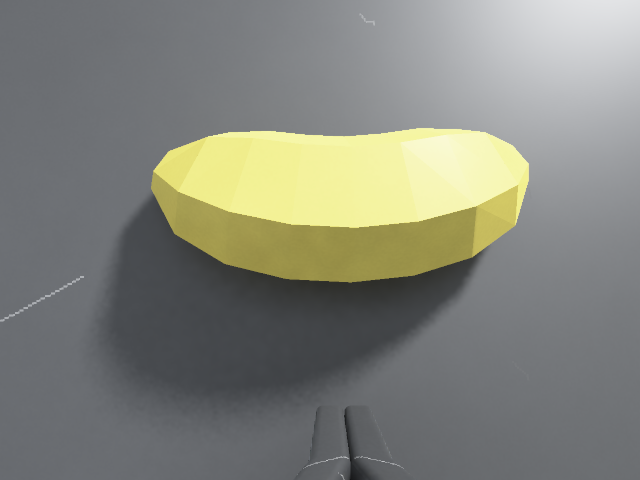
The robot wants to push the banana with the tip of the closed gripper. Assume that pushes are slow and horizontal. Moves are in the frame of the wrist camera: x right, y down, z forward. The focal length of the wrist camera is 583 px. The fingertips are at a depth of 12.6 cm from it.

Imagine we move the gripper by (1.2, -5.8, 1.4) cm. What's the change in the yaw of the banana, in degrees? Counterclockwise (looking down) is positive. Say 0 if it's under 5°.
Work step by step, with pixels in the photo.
The push goes from (342, 454) to (389, 192).
In the photo, it goes mostly up.
The center of mass is at (346, 197).
The push's line passes right of the center of mass.
Pushing up, right of the center of mass, turns it counterclockwise.
Answer: 30

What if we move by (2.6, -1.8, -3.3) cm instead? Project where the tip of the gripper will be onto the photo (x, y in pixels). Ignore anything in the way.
(511, 417)
